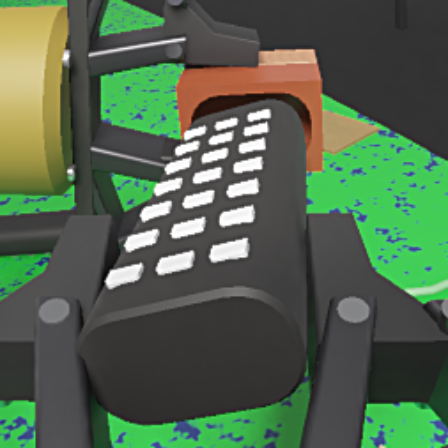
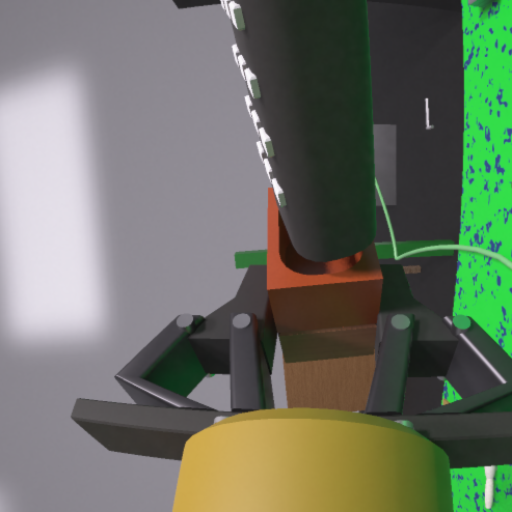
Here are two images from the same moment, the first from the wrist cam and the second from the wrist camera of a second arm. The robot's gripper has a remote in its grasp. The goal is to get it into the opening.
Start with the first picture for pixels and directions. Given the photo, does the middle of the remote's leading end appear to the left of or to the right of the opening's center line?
left
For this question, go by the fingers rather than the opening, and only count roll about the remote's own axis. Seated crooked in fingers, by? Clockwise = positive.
-16°
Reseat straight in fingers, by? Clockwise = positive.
+16°
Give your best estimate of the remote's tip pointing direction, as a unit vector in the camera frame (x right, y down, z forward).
[0.12, -0.49, 0.86]
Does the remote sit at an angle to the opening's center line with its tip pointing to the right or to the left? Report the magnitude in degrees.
3° right
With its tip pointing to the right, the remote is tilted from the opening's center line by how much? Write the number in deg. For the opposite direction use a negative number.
3
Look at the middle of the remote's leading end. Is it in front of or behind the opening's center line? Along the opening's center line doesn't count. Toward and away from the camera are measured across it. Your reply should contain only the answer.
behind
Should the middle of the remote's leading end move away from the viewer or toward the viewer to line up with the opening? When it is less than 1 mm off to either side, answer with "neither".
toward
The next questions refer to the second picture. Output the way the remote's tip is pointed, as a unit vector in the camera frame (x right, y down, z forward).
[0.09, 0.55, 0.83]
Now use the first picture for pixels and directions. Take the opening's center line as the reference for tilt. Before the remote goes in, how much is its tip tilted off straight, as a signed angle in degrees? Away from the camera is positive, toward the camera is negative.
+4°
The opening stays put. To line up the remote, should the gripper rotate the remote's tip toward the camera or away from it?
Rotate the tip 4° toward the camera.
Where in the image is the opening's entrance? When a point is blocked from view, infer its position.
(251, 129)
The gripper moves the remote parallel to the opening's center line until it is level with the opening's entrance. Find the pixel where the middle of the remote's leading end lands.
(245, 134)
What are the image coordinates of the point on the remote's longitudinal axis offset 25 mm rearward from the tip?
(236, 174)
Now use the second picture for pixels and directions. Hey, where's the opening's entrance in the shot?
(318, 227)
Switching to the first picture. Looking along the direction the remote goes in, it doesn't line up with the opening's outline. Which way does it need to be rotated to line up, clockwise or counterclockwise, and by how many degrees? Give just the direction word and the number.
clockwise 13
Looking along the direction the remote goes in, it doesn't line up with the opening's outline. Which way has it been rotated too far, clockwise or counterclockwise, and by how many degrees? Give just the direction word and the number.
counterclockwise 13
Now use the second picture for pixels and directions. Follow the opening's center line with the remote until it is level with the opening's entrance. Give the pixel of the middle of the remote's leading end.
(324, 230)
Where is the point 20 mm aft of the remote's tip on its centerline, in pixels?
(313, 146)
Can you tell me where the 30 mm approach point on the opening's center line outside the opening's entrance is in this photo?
(312, 121)
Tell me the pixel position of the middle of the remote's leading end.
(323, 214)
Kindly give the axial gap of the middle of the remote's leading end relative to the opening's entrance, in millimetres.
5.4
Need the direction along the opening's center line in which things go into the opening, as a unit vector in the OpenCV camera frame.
[0.02, 0.59, 0.81]
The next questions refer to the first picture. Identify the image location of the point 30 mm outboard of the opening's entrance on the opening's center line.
(247, 175)
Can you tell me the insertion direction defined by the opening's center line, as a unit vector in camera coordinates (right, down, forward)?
[0.08, -0.56, 0.83]
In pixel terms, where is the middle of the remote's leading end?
(244, 142)
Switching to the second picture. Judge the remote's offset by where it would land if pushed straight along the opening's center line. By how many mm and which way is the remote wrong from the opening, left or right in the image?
1.5 mm right
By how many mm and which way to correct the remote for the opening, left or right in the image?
1.5 mm left
